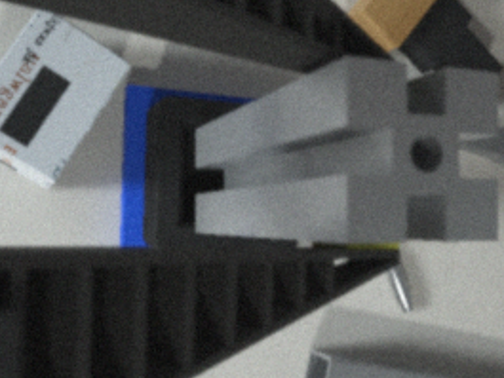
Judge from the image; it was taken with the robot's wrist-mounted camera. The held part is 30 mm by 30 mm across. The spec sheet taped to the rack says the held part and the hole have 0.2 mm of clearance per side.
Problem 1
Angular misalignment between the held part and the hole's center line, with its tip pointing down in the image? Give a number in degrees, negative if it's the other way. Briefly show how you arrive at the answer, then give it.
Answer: Tip at (245, 182)
50 mm back along its center line: (309, 172)
If it were straight, that would be at (309, 172)
The difference has a component of 0.0 px down in the image
At about 4.26 px/mm, that's 0.0 / 4.26 = 0.0 mm
Its tail end leans asin(0.0 / 50) = 0° that way
Answer: 0

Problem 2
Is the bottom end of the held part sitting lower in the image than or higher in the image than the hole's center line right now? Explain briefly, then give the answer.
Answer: Tip at (245, 182), hole at (232, 176)
Gap along the axis ≈ 14.2 mm
Pushed straight in, it lands at (232, 184)
Its miss has a component of 8.2 px down in the image
Scale that way ≈ 3.15 px/mm
Offset = 8.2 / 3.15 = 2.6 mm
Answer: lower

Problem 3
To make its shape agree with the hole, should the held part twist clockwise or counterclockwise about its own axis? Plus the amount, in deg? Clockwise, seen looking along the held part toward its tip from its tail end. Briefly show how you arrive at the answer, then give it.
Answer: Across its tip, its midline runs from (245, 132) to (246, 232)
Matched to the hole, that would run from (247, 132) to (244, 232)
So it's rolled about 2° counterclockwise
Answer: clockwise, 2°

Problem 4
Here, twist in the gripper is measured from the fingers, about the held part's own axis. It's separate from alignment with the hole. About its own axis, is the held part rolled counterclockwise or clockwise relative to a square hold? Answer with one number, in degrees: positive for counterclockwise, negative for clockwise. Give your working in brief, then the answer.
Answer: Across its tip, its midline runs from (245, 132) to (246, 232)
Square in the fingers, that would run from (247, 132) to (244, 232)
So it's rolled about 2° counterclockwise
Answer: 2
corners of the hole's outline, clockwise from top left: (186, 124), (278, 132), (276, 225), (183, 222)
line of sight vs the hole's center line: 17°
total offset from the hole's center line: 2.6 mm
